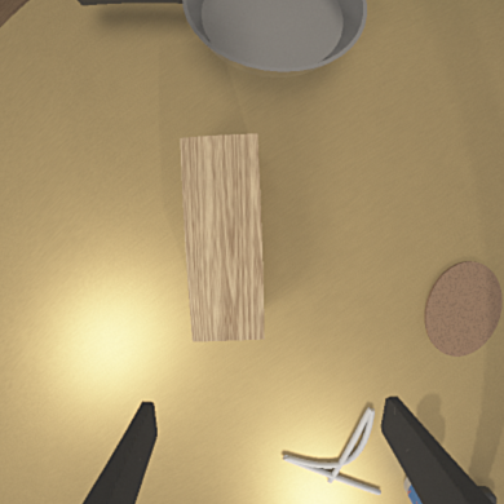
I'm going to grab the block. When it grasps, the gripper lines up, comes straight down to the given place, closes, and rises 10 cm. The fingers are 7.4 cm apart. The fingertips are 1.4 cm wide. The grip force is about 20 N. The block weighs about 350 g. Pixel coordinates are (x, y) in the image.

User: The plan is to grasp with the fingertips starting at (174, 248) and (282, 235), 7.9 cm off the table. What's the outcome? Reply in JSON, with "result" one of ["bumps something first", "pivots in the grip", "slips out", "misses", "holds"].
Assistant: {"result": "misses"}
